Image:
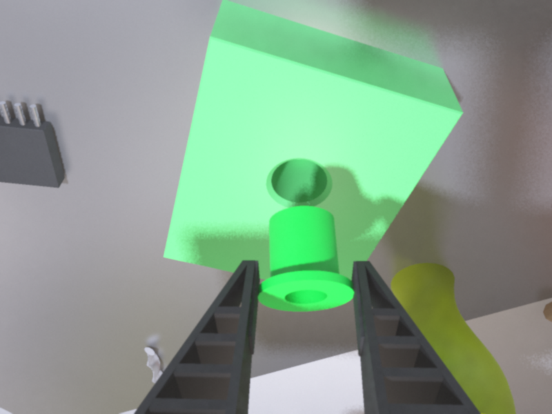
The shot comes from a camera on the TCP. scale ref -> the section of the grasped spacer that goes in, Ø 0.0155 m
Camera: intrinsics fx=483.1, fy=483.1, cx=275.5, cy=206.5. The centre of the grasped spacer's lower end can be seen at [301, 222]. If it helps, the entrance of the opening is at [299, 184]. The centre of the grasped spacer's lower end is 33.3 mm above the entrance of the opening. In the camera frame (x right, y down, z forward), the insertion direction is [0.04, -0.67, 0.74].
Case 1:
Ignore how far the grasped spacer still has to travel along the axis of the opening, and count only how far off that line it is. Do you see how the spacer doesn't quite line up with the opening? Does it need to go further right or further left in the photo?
It needs to go further left.
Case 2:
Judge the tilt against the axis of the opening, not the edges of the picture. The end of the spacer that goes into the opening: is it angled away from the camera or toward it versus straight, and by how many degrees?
Toward the camera, 18°
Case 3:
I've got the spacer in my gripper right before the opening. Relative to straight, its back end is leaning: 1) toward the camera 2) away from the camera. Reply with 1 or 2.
2
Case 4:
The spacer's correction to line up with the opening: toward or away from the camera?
Away
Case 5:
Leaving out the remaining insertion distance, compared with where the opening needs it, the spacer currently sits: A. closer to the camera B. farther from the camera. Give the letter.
A
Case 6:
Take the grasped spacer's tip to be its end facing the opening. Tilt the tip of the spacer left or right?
Right
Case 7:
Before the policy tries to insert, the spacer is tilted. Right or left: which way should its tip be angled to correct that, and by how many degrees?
Right, 3 degrees
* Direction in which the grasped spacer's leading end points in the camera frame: [-0.02, -0.87, 0.49]
